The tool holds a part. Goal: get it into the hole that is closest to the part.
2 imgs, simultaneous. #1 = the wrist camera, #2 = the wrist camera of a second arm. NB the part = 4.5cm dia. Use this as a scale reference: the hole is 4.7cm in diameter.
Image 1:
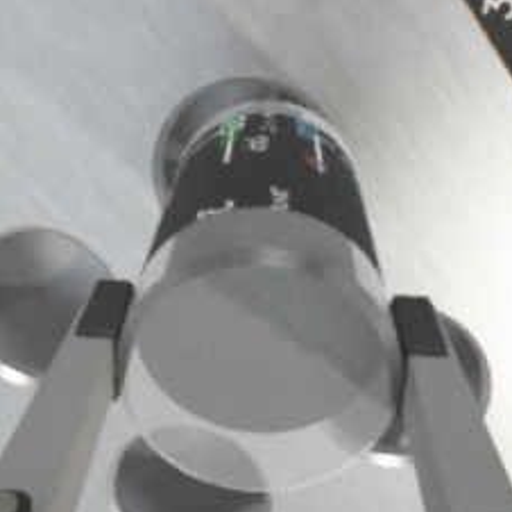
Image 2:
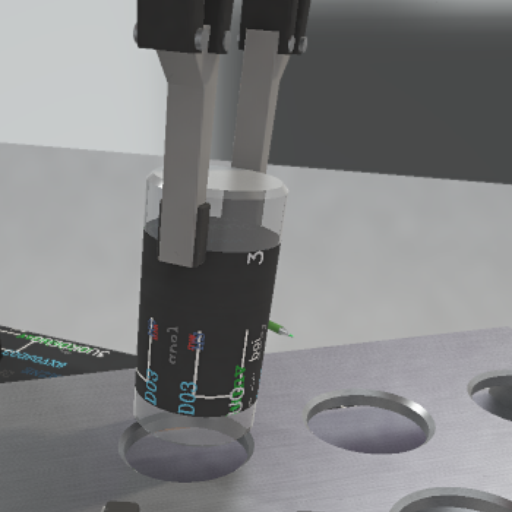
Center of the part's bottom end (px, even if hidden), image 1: (266, 185)
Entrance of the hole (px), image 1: (246, 174)
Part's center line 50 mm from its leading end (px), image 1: (262, 275)
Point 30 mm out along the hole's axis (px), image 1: (233, 209)
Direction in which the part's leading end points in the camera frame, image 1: [0.07, -0.38, 0.92]
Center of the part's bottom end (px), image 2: (193, 418)
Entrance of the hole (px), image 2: (186, 443)
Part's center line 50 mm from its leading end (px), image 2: (206, 289)
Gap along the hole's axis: 7.6 mm
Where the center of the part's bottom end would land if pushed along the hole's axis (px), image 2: (193, 435)
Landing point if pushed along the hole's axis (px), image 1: (268, 177)
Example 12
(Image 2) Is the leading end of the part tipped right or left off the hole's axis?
Left
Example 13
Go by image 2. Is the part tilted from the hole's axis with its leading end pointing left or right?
Left
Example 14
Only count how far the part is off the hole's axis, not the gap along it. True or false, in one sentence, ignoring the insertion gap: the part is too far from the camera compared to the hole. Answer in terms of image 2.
True, it is too far from the camera.
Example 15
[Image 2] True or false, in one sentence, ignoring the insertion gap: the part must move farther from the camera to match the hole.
False, it must not move farther from the camera.
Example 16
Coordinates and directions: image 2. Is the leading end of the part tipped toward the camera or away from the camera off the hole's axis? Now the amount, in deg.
Toward, 1°
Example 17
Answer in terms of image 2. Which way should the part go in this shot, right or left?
It should go left.
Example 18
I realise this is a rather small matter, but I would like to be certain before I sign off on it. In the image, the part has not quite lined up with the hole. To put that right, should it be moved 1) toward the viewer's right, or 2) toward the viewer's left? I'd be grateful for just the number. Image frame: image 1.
2
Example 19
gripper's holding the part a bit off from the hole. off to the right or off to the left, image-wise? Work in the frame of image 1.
to the right
